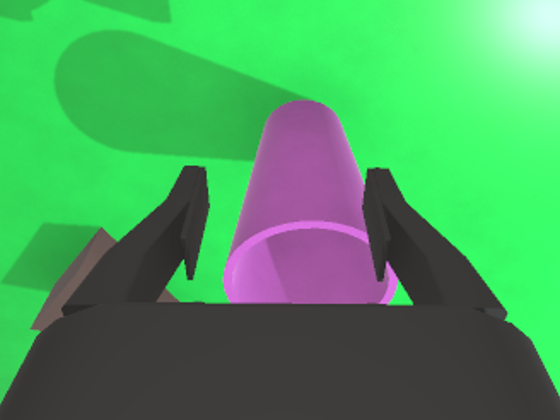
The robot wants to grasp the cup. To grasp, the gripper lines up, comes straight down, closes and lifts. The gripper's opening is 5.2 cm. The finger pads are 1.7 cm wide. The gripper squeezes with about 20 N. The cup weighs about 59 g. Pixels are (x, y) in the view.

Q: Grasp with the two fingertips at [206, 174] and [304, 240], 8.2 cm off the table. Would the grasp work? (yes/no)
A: yes
